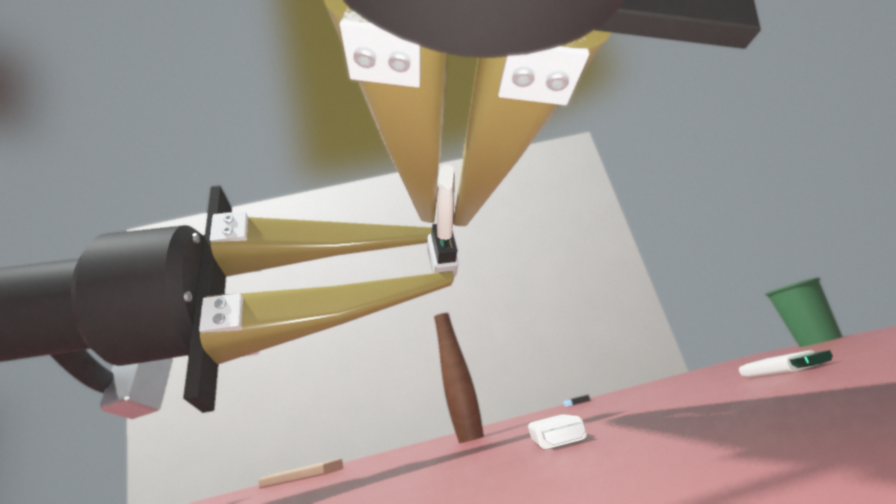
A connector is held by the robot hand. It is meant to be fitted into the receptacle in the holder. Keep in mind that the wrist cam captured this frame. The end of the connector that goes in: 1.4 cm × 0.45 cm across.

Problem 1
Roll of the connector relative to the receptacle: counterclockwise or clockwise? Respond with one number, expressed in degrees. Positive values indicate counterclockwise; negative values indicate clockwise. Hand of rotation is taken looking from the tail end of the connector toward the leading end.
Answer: -16
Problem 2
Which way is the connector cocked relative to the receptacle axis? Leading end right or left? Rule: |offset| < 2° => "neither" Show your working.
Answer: Leading end at (445, 236)
30 mm back along its center line: (446, 195)
If it were straight, that would be at (450, 195)
The difference has a component of 4.7 px left
At about 2.25 px/mm, that's 4.7 / 2.25 = 2.1 mm
Its tail end leans asin(2.1 / 30) = 4° that way, so its leading end points right
Final answer: right
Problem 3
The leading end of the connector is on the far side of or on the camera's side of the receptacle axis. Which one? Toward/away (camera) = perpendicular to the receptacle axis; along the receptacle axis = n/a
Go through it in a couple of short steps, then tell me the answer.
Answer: Leading end at (445, 236), receptacle at (444, 237)
Gap along the axis ≈ 11.5 mm
Pushed straight in, it lands at (443, 249)
Its miss has a component of 12.7 px towards the camera
Scale that way ≈ 1.52 px/mm
Offset = 12.7 / 1.52 = 8.4 mm
Final answer: camera's side
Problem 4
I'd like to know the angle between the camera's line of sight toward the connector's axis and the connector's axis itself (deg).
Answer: 38°
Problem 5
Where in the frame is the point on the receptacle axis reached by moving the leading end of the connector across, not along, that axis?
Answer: (446, 223)
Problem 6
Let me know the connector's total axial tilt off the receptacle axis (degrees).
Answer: 4°
